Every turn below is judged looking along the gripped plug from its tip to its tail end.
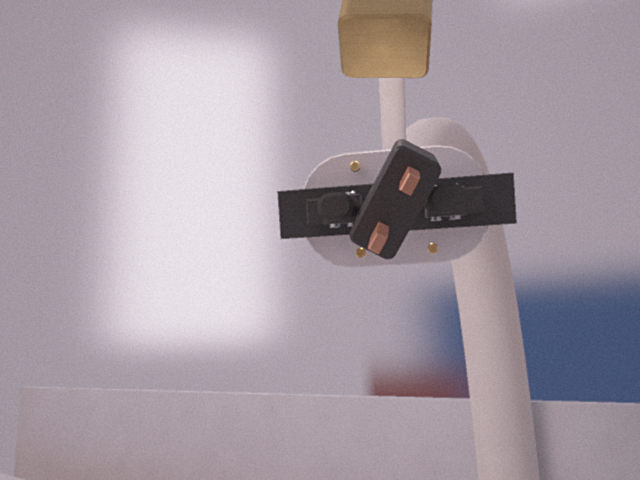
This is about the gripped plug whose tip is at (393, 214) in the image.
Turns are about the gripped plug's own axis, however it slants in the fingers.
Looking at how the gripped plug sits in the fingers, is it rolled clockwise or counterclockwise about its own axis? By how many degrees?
clockwise, 32°
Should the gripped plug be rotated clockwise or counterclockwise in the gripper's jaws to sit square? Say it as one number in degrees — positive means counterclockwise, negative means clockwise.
32
